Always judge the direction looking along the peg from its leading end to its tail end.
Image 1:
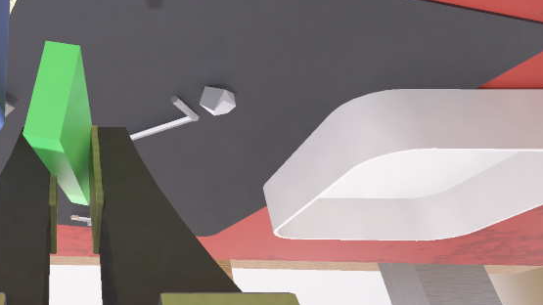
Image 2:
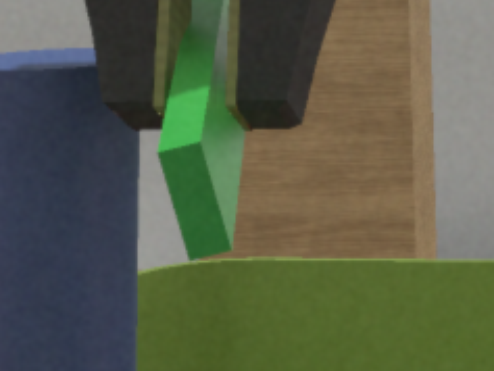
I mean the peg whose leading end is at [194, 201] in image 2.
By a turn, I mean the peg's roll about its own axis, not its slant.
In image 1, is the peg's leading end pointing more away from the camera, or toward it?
Away
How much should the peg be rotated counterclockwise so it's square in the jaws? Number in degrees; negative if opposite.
-12
